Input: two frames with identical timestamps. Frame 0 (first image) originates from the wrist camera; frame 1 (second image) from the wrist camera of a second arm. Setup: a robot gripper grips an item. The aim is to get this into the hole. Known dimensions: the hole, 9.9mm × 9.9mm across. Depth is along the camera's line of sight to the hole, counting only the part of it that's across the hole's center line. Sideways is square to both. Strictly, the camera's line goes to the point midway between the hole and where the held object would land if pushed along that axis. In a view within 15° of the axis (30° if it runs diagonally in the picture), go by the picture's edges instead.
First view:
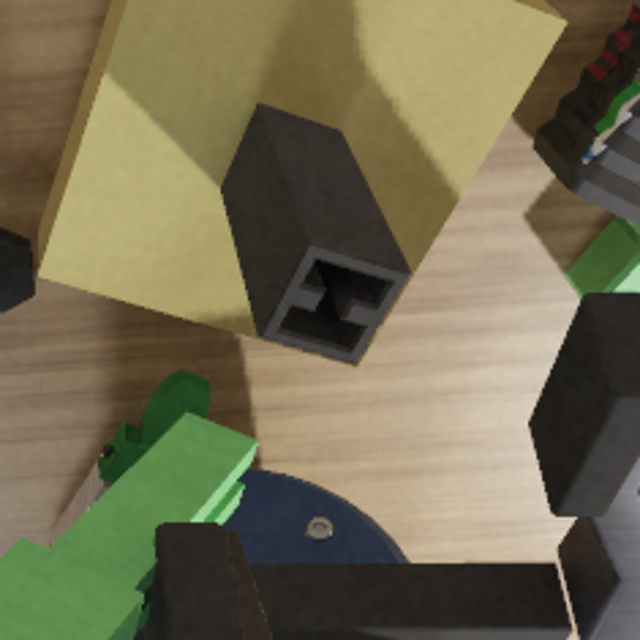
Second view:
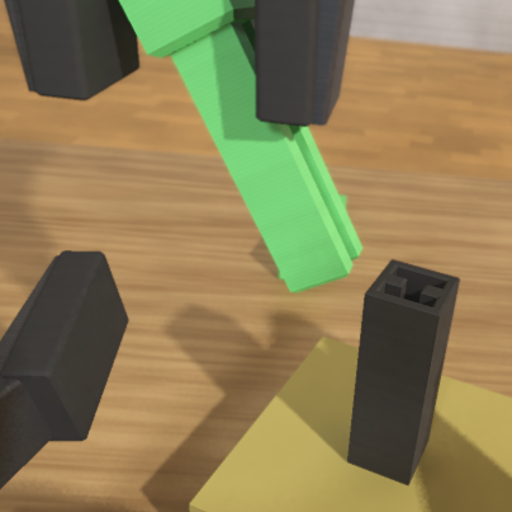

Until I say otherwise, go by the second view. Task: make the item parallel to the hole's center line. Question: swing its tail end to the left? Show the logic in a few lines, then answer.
Tip at [329, 273]
30 mm back along its center line: [238, 84]
If it were straight, that would be at [342, 72]
The difference has a component of 109.9 px to the left
At about 7.52 px/mm, that's 109.9 / 7.52 = 14.6 mm
Its tail end leans asin(14.6 / 30) = 29° that way, so its tip points to the right
Final answer: no
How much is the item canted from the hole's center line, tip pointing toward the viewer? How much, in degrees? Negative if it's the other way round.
+10
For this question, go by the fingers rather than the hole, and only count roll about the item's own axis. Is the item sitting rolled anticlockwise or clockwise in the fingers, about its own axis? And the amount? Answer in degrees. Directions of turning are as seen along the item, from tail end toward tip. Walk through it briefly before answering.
Across its tip, its midline runs from [305, 280] to [353, 265]
Square in the fingers, that would run from [305, 282] to [354, 263]
So it's rolled about 9° clockwise
Final answer: clockwise, 9°
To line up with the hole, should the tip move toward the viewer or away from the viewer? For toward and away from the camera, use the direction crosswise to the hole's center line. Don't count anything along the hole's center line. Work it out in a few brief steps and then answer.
The second view: tip at [329, 273], hole at [414, 284]
The first view: tip at [215, 456], hole at [333, 306]
Let g be the gap along the axis, d the offset away from the second view's camera, and s the offset to the right in the second view
s ≈ -14.1 mm
In the second view it looks -0.3 mm out along the axis: 0.85 g + 0.53 d + 0.04 s = -0.3
In the first view it looks 11.6 mm out along the axis: 0.55 g - 0.74 d + 0.37 s = 11.6
Solving: g = 9.9 mm, d = -15.4 mm
Final answer: away
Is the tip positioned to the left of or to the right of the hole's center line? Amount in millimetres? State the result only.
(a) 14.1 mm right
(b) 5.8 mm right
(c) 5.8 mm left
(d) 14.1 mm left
d
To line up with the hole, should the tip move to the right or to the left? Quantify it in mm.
right, 14.1 mm
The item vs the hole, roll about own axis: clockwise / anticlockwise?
anticlockwise
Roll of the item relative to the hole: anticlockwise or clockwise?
anticlockwise
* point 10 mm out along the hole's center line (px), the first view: [350, 352]
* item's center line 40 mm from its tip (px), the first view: [61, 628]
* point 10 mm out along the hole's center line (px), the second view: [421, 235]
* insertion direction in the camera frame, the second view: [-0.09, 0.85, 0.52]
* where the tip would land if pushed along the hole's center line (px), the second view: [325, 325]
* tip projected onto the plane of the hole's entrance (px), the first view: [207, 410]
